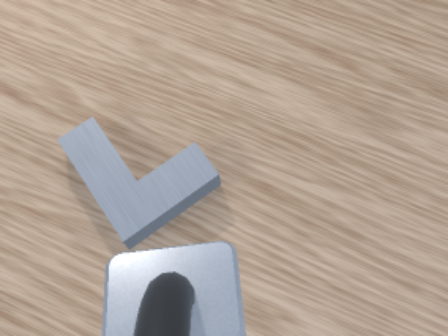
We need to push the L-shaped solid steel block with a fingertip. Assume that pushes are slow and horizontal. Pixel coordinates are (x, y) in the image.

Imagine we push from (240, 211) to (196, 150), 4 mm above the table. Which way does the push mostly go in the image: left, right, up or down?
up

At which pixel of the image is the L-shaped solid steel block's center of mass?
(134, 182)

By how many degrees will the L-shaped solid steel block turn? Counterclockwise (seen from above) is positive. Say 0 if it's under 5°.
33
